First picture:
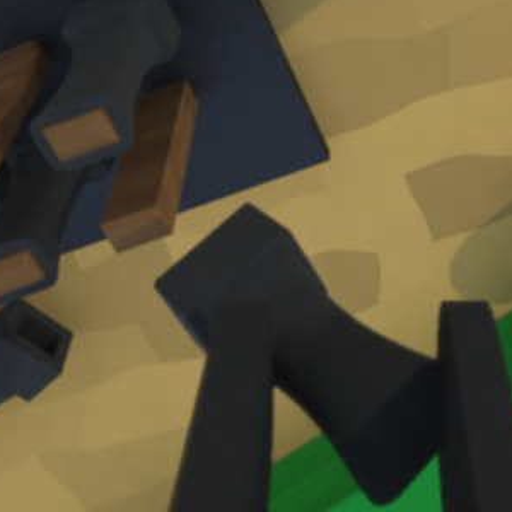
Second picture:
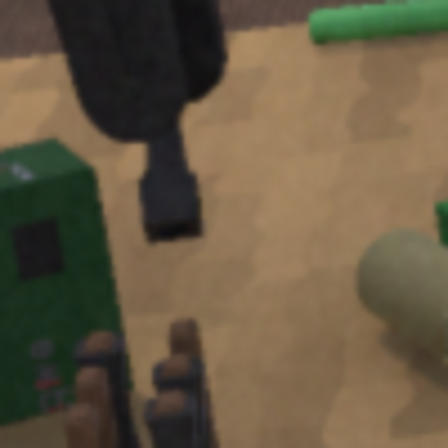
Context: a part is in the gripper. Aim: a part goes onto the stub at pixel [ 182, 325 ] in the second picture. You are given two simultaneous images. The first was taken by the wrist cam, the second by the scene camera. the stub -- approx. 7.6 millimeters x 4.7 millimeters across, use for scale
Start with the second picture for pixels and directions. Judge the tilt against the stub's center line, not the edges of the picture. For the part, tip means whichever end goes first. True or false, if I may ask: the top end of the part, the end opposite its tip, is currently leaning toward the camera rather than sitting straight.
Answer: False
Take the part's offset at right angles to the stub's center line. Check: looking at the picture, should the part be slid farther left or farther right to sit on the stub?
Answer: Farther left
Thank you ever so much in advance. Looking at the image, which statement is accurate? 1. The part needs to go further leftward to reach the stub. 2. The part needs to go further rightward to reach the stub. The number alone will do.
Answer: 1
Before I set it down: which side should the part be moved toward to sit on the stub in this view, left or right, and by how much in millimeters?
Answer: Left, 1 millimeter
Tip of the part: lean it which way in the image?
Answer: Right
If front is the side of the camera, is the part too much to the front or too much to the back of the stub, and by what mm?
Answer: Too much to the back, 13 mm.
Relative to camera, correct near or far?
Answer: Near
